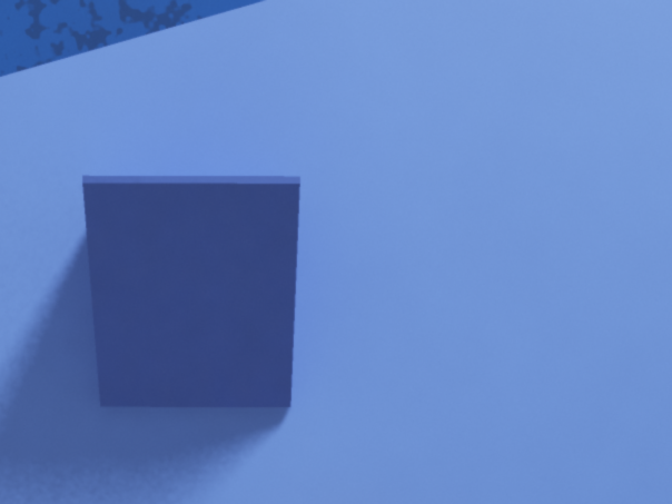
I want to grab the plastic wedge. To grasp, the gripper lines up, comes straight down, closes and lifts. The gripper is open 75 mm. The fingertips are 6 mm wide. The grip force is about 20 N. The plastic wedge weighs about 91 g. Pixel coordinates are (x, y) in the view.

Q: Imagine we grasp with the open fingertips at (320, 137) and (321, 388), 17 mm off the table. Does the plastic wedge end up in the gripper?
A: No
